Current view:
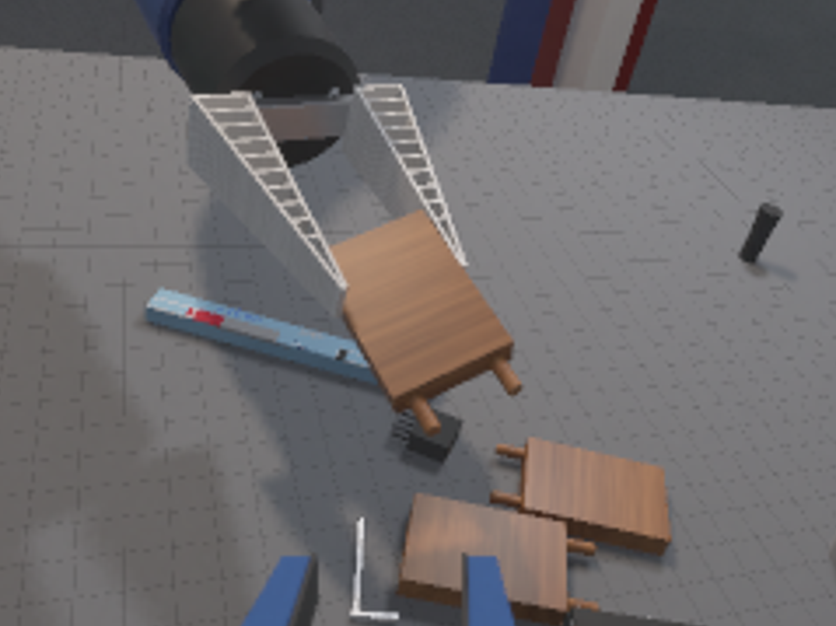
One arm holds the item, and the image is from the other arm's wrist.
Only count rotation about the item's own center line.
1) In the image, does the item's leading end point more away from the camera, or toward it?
Toward
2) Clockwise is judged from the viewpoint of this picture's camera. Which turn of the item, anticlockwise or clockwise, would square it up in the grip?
Clockwise
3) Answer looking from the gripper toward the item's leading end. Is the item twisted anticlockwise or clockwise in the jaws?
Clockwise
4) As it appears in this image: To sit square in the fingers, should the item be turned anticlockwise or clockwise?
Clockwise
